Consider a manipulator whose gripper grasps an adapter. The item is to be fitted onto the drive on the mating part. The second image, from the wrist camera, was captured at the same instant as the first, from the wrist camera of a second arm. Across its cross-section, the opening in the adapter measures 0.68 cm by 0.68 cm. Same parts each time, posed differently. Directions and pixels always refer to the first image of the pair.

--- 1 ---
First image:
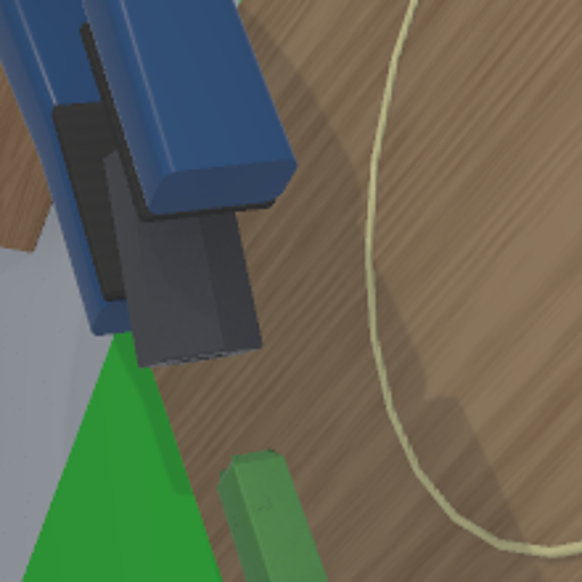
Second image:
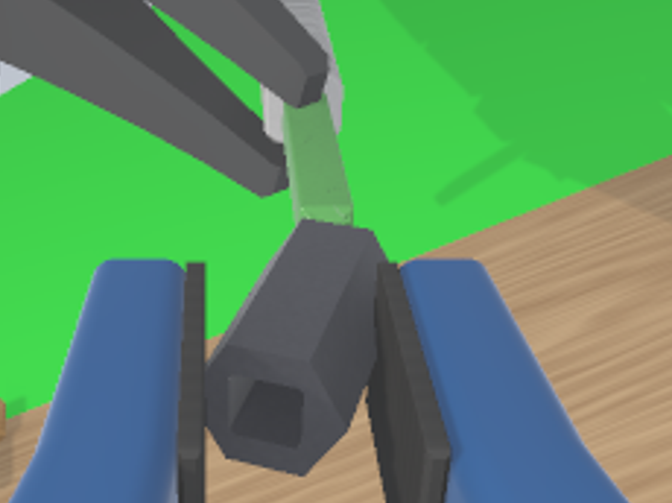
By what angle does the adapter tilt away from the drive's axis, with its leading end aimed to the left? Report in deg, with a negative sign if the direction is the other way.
8
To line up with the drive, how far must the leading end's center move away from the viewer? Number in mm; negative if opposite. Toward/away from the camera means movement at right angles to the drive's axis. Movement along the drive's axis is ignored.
0.9
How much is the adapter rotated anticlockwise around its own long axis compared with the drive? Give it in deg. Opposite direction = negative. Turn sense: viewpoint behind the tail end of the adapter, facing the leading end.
0
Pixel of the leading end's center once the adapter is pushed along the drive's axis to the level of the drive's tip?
[233, 461]

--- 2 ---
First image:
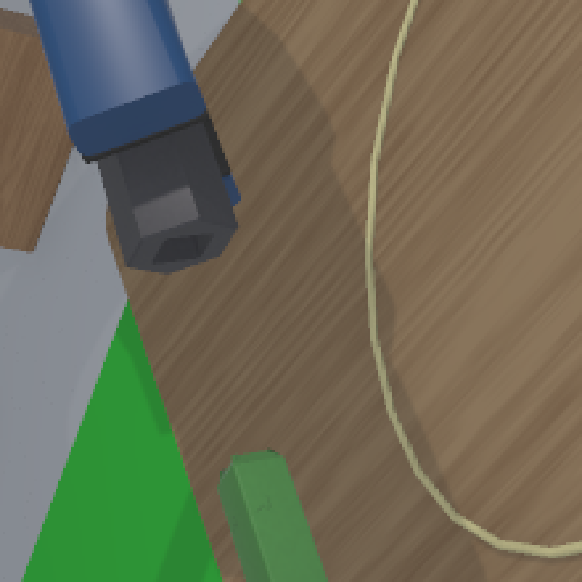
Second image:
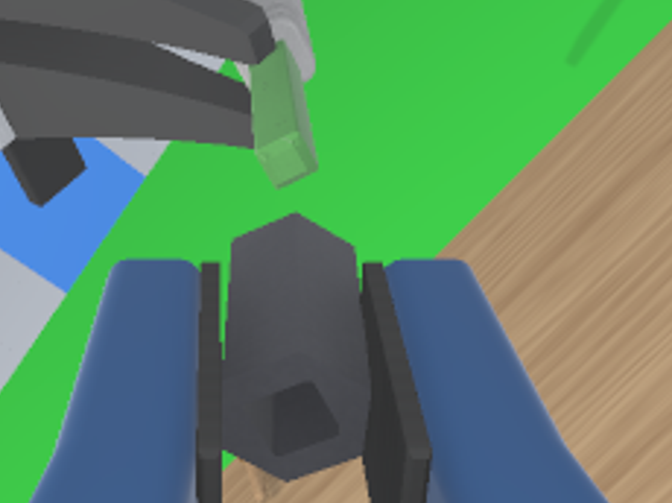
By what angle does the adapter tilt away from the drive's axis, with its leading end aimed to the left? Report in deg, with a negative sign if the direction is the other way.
1
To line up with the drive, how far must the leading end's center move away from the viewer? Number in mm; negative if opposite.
1.1
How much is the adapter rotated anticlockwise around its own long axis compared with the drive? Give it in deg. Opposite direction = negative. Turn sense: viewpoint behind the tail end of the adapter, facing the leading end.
-1
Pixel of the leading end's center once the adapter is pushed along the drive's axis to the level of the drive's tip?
[252, 454]
